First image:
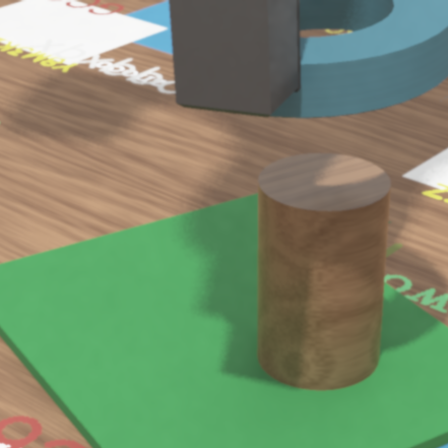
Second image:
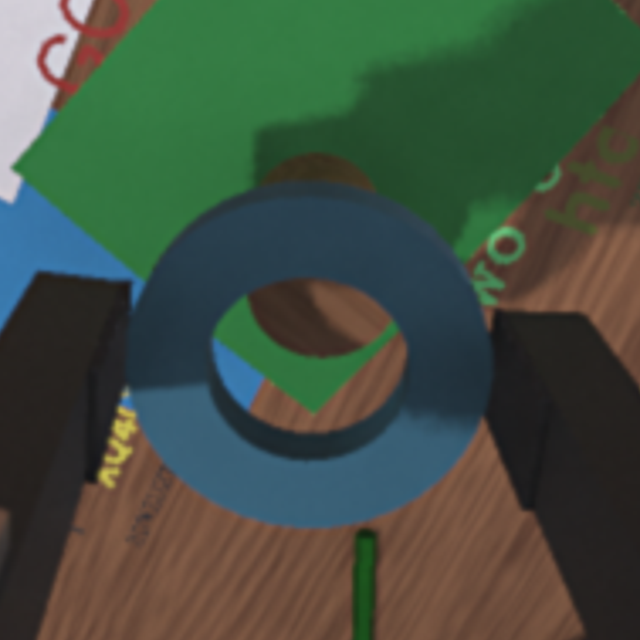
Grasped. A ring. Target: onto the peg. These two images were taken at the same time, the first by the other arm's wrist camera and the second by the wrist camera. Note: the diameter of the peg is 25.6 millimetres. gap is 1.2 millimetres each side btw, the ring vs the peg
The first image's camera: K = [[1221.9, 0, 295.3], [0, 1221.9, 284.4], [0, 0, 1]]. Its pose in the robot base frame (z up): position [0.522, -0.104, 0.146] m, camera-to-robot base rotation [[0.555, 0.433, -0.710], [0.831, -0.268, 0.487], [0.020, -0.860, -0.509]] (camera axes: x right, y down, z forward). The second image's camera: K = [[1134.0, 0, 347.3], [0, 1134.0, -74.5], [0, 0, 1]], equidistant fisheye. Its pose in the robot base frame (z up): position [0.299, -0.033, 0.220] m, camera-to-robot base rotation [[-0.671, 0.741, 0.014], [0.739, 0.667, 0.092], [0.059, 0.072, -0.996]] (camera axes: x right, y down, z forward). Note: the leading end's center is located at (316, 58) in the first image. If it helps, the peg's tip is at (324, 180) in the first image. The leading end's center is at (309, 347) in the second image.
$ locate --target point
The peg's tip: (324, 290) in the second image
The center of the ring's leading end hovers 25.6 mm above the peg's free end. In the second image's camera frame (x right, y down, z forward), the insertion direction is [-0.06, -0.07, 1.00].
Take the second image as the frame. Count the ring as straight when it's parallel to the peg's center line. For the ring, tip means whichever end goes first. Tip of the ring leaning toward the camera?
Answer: No
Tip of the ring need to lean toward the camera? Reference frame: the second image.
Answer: Yes
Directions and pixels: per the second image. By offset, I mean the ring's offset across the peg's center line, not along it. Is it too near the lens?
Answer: Yes
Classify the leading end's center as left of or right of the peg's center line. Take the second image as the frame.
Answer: left
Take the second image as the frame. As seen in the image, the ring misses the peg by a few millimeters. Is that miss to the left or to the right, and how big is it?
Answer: To the left, 2.9 mm
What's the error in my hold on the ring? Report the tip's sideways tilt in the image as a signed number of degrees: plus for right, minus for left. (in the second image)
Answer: 3.1°
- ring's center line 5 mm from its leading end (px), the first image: (315, 31)
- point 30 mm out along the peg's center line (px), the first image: (329, 30)
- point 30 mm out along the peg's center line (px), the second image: (332, 369)
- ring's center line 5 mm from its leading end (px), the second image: (308, 360)
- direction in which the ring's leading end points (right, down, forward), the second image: [0.00, -0.01, 1.00]
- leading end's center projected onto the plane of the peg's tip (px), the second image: (305, 281)
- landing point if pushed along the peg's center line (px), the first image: (312, 186)
